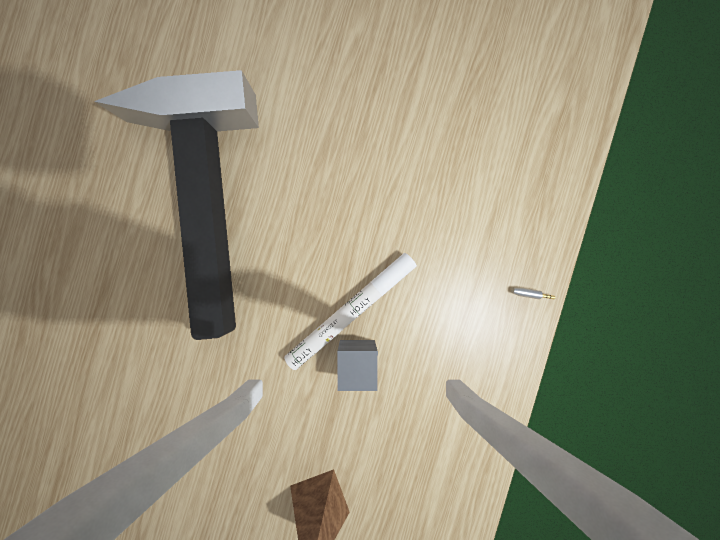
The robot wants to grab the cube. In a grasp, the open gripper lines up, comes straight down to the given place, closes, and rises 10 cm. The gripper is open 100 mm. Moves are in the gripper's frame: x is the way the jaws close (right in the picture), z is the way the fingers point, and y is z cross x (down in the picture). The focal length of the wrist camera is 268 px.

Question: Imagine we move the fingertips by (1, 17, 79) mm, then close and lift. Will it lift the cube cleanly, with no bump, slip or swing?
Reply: Yes.

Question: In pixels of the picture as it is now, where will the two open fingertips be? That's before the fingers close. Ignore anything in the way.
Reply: (296, 366) and (416, 366)

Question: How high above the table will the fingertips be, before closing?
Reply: 22 mm

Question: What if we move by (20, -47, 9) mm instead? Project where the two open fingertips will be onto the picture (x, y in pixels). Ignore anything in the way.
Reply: (302, 300) and (475, 301)

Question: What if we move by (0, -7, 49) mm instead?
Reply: (286, 348) and (423, 348)

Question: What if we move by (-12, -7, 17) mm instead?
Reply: (252, 363) and (416, 364)

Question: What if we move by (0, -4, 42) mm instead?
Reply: (283, 356) and (426, 357)
